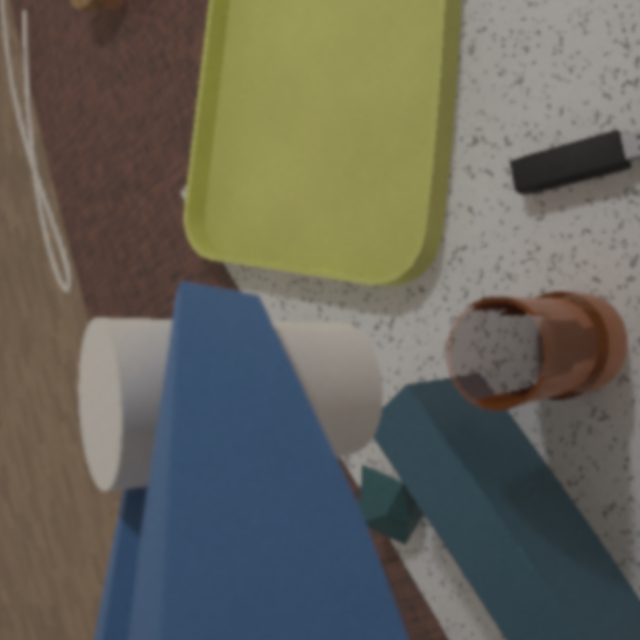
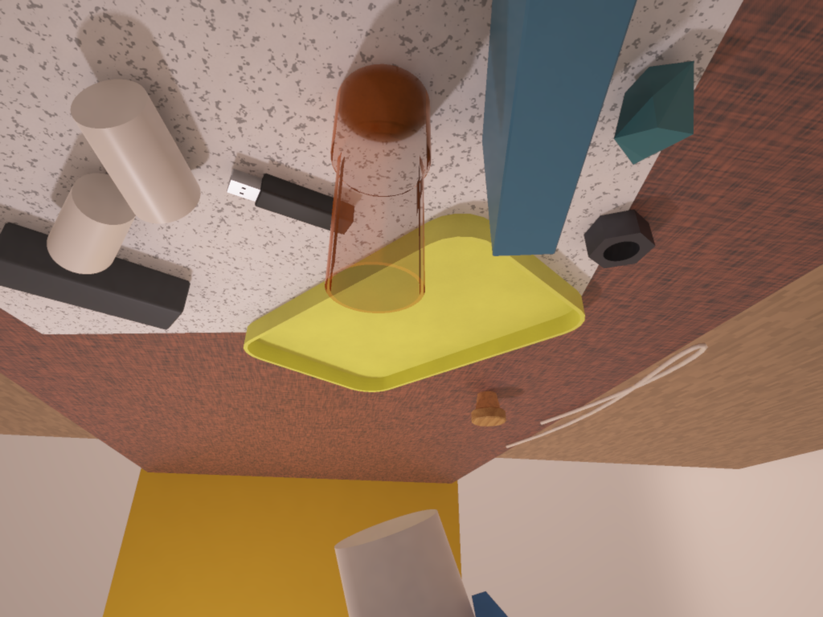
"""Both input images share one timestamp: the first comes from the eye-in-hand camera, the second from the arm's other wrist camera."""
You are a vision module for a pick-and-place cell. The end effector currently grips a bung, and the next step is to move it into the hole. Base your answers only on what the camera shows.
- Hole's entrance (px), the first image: x=495, y=353
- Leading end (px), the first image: x=344, y=389
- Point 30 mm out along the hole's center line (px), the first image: x=441, y=359
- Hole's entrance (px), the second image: x=375, y=289
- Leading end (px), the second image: x=386, y=527
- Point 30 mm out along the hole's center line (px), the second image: x=370, y=391
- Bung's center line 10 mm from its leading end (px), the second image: x=400, y=575
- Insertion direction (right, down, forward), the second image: [0.00, -0.88, 0.48]
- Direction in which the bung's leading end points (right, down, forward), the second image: [-0.30, -0.92, 0.26]
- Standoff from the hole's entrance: 6.18 cm
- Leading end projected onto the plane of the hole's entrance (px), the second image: x=392, y=287
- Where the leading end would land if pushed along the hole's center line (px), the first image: x=484, y=369
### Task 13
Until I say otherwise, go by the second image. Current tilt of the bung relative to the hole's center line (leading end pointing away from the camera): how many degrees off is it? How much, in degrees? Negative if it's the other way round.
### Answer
-11
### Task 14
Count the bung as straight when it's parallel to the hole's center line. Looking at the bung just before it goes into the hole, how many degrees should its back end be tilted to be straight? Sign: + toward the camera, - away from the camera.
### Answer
+11°
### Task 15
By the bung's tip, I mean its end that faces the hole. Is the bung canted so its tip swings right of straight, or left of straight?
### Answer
Left
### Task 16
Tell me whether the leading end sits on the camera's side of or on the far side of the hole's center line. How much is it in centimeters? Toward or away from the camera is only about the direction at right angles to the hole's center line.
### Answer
0.15 cm to the camera's side
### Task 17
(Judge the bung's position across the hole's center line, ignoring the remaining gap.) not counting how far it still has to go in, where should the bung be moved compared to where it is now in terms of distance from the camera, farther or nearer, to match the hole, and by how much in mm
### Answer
farther, 1.5 mm
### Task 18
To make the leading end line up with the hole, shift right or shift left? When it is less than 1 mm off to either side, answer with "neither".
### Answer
Left
